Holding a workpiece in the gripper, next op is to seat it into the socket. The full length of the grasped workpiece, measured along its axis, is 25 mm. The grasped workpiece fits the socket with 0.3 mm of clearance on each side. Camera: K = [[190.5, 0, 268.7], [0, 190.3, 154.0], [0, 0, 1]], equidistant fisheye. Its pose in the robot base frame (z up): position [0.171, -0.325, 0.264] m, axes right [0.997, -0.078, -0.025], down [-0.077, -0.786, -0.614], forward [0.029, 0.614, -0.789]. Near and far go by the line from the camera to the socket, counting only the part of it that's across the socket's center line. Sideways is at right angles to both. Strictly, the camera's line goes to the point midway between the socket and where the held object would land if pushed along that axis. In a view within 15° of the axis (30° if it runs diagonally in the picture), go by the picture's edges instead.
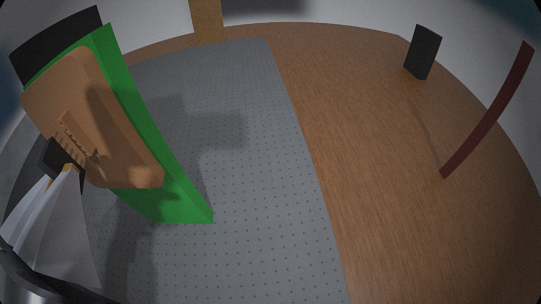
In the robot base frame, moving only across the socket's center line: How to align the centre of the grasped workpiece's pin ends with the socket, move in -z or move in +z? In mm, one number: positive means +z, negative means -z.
0

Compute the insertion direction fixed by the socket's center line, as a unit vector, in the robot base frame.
[0.00, 1.00, 0.00]

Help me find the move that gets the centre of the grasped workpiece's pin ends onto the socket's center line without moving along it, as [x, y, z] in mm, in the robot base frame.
[0.0, 0.0, 0.0]

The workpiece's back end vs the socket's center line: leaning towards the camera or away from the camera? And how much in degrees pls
towards, 19°

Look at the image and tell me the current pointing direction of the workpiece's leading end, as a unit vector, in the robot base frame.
[-0.35, 0.93, 0.02]
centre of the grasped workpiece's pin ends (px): (69, 147)
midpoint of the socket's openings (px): (73, 139)
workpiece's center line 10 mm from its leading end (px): (65, 160)
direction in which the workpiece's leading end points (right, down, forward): [-0.43, -0.72, 0.55]
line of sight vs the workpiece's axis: 48°
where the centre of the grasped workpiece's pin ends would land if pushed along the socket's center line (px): (73, 139)
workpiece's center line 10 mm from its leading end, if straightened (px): (62, 161)
